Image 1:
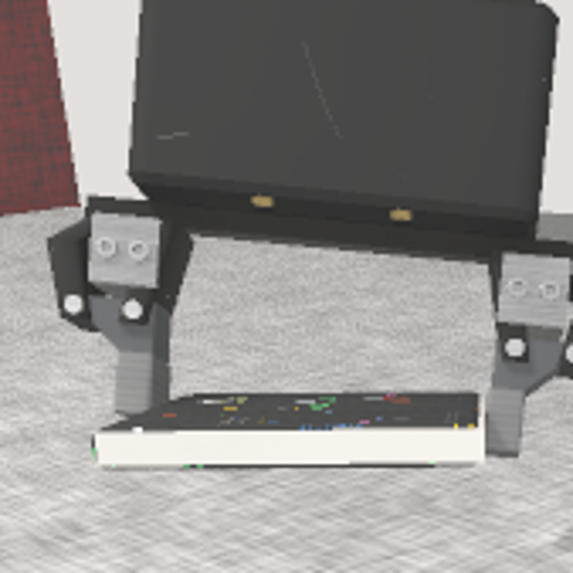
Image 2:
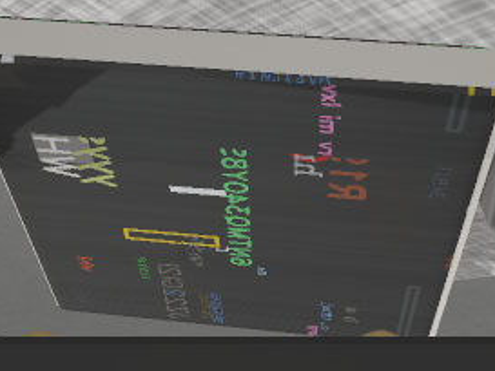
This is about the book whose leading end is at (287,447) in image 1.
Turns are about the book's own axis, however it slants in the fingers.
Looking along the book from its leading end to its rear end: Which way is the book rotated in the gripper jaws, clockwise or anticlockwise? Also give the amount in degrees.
6.1° anticlockwise
